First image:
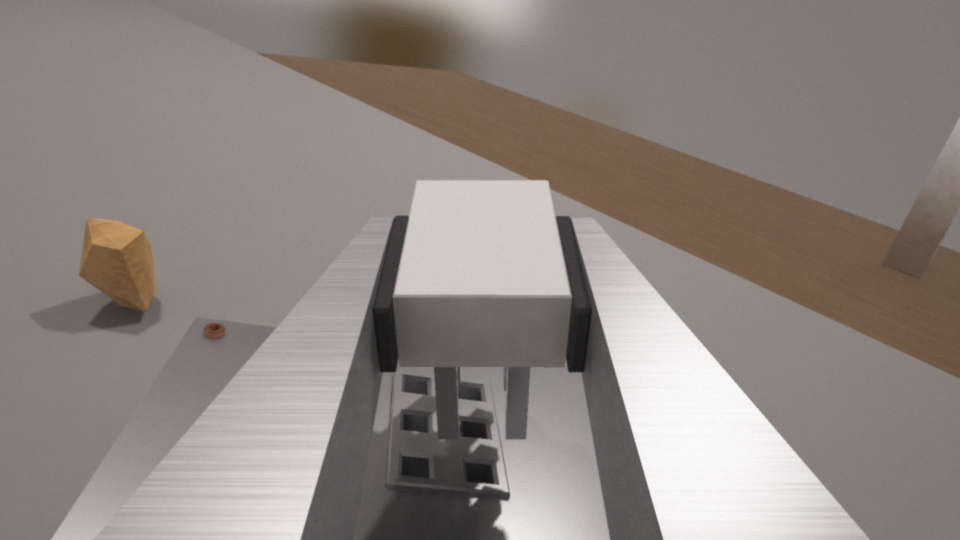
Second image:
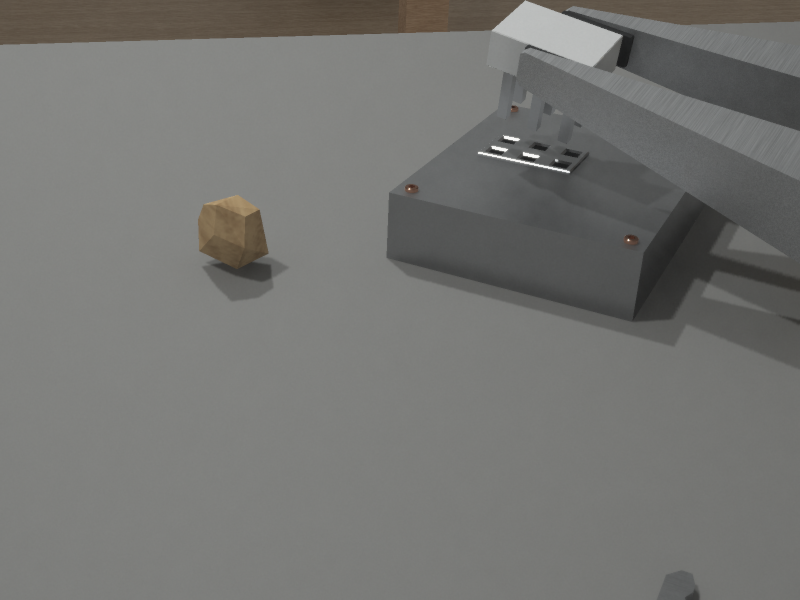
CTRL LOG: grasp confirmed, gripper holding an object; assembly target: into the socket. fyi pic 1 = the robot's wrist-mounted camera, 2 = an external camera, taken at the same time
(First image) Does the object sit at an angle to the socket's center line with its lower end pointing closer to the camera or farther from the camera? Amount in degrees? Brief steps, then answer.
If it were straight, the object would be seen about 56° from end-on
It's seen about 45° from end-on
Its top leans 56 - 45 = 11° closer to the camera, so its lower end points farther from the camera
=> 11° farther
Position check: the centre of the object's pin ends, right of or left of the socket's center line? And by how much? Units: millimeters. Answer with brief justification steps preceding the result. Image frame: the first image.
Lower end at (482, 384), socket at (446, 424)
Gap along the axis ≈ 10.4 mm
Pushed straight in, it lands at (471, 425)
Its miss has a component of 24.7 px right
Scale that way ≈ 4.96 px/mm
Offset = 24.7 / 4.96 = 5.0 mm
=> 5.0 mm right
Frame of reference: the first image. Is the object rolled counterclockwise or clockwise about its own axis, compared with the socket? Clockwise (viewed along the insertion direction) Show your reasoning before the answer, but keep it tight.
Across its lower end, its midline runs from (442, 384) to (521, 384)
Matched to the socket, that would run from (442, 386) to (521, 381)
So it's rolled about 4° clockwise
=> Clockwise
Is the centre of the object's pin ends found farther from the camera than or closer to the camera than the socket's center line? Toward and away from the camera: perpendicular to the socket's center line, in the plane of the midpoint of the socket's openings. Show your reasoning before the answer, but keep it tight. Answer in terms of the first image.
The first image: lower end at (482, 384), socket at (446, 424)
The second image: lower end at (541, 119), socket at (534, 151)
Let g be the gap along the axis, d the offset away from the first image's camera, and s the offset to the right in the first image
s ≈ 5.0 mm
In the first image it looks 9.0 mm out along the axis: 0.78 g + 0.62 d - 0.02 s = 9.0
In the second image it looks 1.3 mm across the axis (right is positive): -0.86 d + 0.51 s = 1.3
Solving: g = 10.5 mm, d = 1.5 mm
=> Farther
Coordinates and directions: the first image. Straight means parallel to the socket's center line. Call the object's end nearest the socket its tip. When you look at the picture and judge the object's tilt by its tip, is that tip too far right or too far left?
The tip is too far right.
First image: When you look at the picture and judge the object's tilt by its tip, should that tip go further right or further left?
The tip should go further left.
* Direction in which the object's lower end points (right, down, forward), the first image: [0.00, 0.83, 0.56]
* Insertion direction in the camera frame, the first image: [-0.21, 0.89, 0.40]
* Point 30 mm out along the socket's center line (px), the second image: (542, 69)
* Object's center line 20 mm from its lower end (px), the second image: (550, 71)
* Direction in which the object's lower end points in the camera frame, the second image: [-0.07, 0.71, 0.70]
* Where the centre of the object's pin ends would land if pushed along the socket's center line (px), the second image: (538, 147)
